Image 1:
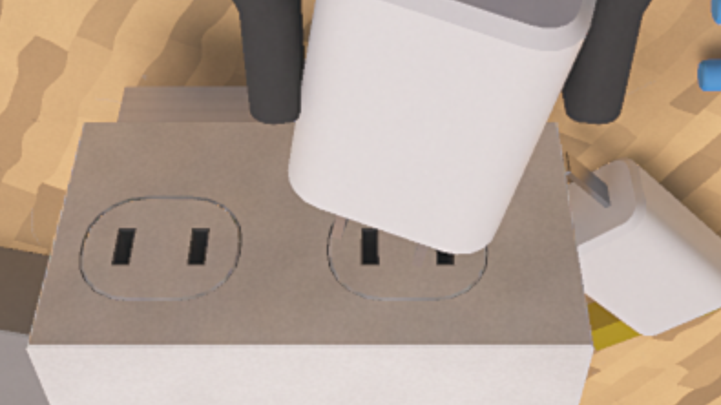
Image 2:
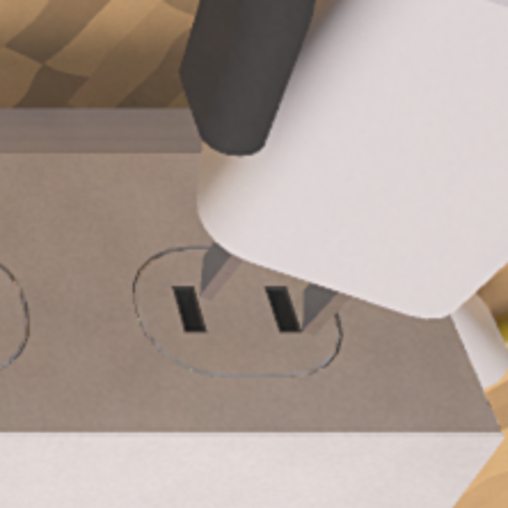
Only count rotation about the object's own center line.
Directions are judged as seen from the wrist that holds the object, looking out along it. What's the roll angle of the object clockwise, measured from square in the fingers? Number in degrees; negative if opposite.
17.0
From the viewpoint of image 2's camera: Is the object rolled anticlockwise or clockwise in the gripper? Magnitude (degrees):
17.0° clockwise
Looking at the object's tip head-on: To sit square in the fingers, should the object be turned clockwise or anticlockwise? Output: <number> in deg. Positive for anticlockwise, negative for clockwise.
-17.0
